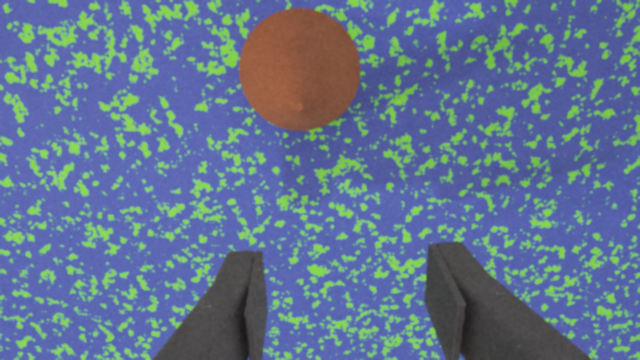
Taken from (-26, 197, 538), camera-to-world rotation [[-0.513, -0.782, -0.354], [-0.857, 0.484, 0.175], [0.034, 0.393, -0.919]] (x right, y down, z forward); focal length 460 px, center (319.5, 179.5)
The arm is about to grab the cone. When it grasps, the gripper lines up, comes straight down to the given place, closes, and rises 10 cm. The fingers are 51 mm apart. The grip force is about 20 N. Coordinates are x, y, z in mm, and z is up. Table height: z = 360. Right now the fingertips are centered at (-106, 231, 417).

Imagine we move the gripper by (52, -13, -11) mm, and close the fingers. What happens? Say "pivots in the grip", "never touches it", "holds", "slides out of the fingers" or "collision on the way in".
holds

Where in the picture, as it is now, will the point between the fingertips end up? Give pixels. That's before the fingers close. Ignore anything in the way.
(293, 109)

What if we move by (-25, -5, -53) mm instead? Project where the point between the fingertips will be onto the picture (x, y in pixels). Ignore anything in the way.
(373, 241)

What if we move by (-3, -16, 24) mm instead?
(411, 309)

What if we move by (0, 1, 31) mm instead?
(351, 351)

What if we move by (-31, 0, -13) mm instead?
(384, 314)

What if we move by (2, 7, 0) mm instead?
(323, 280)

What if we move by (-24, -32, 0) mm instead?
(467, 284)

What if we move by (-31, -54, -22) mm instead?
(511, 236)
